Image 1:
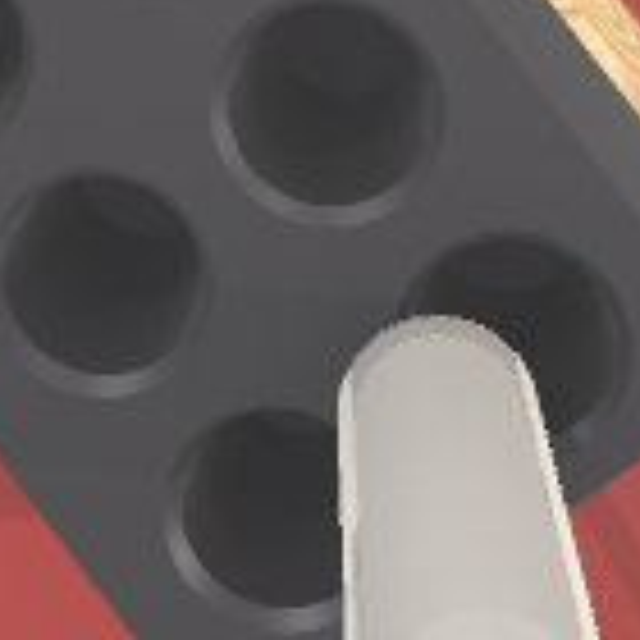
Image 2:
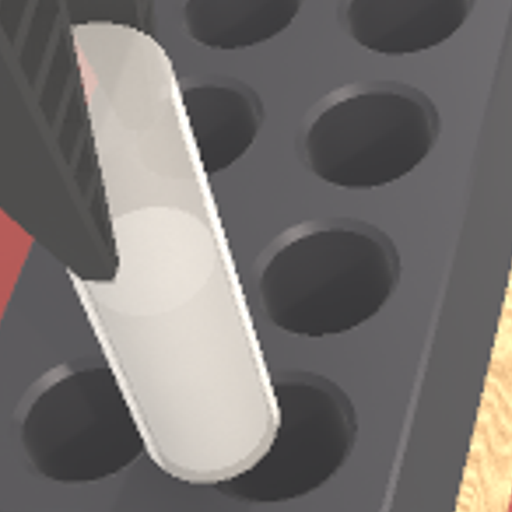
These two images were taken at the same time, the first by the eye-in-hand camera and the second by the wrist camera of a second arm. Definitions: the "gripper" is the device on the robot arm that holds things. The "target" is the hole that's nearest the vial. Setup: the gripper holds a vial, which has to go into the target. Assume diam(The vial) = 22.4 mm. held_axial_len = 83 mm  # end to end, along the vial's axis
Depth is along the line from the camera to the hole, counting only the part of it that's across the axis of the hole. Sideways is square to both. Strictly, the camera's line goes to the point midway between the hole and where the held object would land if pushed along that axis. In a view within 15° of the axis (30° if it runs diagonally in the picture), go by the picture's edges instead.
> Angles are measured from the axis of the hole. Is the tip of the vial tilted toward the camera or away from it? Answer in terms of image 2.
away
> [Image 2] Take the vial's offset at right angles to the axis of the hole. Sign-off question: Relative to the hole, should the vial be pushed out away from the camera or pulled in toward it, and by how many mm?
In toward the camera, 6 mm
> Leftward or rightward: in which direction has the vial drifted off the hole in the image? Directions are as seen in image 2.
Leftward
